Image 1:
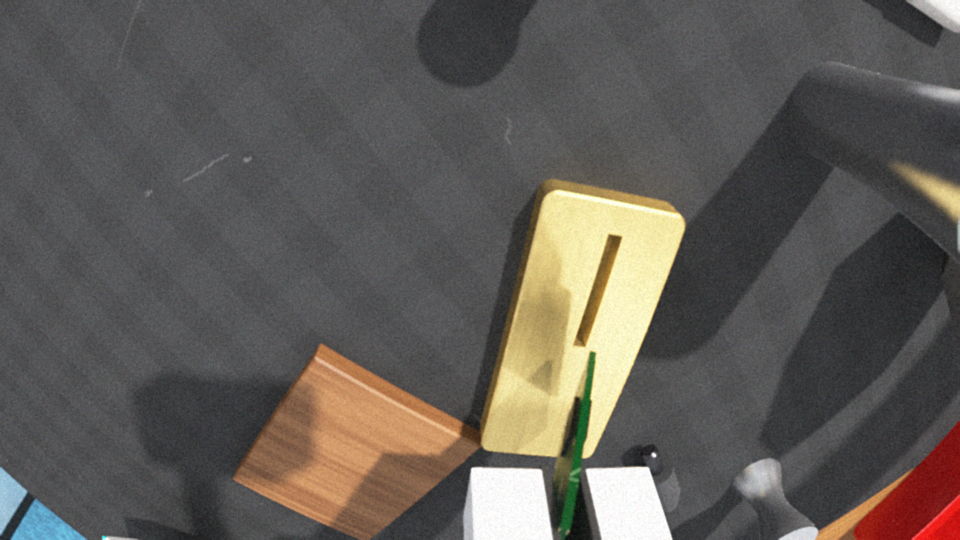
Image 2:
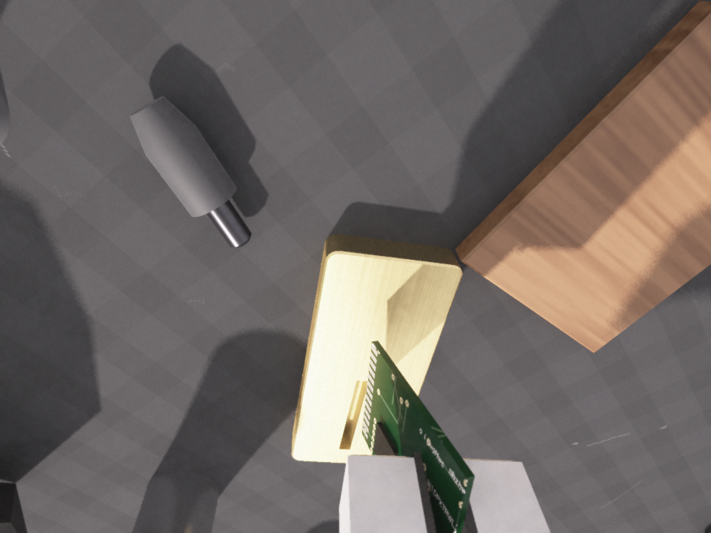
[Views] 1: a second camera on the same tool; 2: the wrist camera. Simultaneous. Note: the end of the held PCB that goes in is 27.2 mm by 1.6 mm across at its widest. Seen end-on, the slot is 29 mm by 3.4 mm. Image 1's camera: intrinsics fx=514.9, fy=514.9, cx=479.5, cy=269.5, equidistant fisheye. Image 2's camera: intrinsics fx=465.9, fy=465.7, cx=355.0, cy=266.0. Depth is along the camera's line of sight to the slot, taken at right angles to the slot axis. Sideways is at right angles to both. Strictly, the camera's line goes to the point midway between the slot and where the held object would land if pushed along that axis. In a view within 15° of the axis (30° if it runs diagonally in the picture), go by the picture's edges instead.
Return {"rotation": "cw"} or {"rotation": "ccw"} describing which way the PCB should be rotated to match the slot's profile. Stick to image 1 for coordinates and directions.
{"rotation": "cw"}
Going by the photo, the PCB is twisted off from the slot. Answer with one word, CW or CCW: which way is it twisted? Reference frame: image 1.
CCW
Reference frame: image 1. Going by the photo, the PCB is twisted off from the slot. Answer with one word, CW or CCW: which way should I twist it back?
CW
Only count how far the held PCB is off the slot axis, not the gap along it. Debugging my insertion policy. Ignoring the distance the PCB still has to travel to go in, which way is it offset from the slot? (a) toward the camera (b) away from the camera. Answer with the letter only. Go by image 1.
b
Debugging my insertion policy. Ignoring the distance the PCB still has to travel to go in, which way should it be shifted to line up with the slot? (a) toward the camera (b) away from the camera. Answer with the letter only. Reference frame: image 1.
a
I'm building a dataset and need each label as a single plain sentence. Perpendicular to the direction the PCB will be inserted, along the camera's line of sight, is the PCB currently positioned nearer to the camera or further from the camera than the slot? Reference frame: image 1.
It is positioned further from the camera.
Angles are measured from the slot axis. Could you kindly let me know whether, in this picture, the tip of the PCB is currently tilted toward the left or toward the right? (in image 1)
The tip is tilted toward the right.
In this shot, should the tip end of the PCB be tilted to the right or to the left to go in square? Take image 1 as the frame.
It should be tilted to the left.
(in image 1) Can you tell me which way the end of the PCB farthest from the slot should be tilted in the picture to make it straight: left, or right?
Right
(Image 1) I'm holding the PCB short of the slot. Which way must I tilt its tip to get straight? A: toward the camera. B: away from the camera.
B
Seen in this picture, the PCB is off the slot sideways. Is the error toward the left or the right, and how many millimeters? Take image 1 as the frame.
Toward the left, 11 mm
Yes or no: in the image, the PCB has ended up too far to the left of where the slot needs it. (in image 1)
Yes
